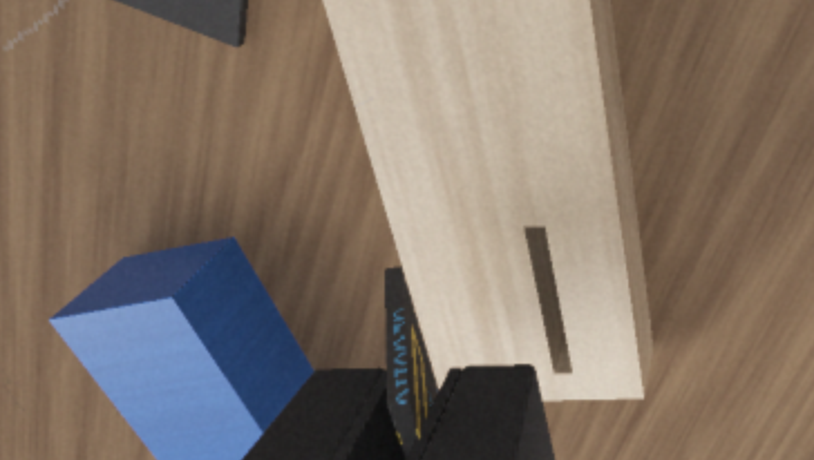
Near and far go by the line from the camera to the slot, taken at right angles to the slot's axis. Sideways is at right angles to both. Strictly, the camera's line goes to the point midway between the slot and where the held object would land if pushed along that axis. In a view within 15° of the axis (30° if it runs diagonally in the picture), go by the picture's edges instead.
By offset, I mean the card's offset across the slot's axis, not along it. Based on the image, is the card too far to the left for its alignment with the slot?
Yes

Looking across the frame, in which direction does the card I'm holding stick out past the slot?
To the left.

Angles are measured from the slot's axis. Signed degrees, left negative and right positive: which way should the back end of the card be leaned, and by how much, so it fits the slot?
-16°

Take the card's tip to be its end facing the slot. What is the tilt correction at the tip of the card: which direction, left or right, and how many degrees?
Right, 16°

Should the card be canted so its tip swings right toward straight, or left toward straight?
Right

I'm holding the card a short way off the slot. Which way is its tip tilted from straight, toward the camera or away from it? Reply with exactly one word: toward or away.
away

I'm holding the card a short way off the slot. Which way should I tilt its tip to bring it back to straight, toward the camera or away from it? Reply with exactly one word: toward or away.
toward
